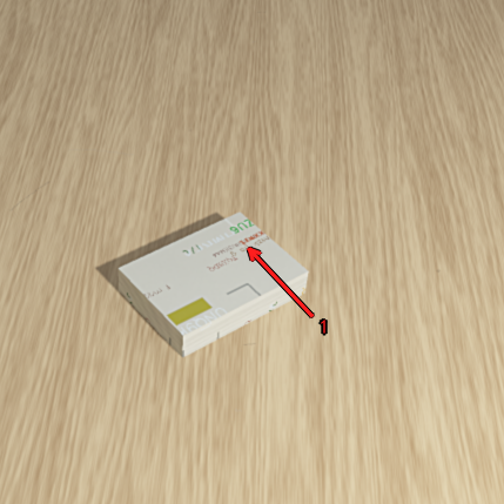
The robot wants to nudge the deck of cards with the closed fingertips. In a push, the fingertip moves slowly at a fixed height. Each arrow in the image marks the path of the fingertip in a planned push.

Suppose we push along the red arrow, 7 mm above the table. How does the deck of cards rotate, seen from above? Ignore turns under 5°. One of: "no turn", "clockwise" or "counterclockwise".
counterclockwise
